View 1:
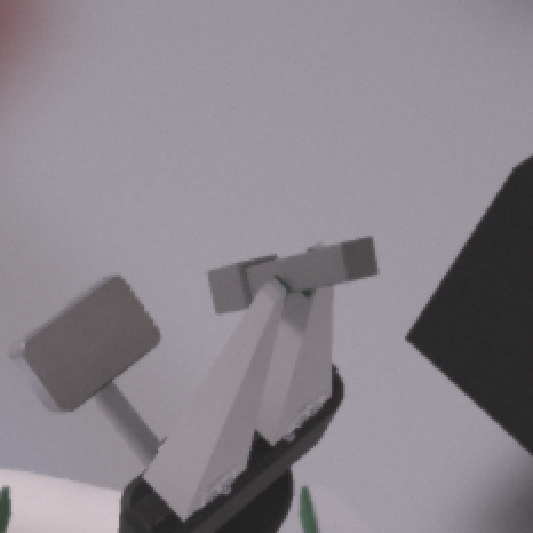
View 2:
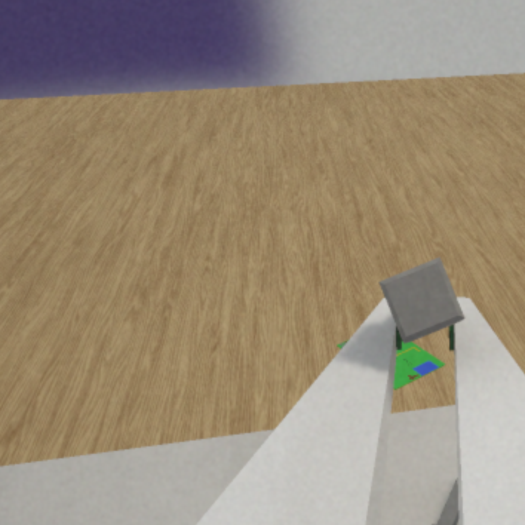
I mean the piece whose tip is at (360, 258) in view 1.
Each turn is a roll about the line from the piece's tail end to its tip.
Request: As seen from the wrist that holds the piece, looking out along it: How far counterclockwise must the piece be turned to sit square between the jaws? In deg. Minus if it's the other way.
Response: -22
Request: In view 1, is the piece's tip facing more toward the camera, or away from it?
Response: Toward
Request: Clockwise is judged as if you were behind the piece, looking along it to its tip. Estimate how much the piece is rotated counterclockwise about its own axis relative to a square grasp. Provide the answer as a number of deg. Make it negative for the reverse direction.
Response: 22
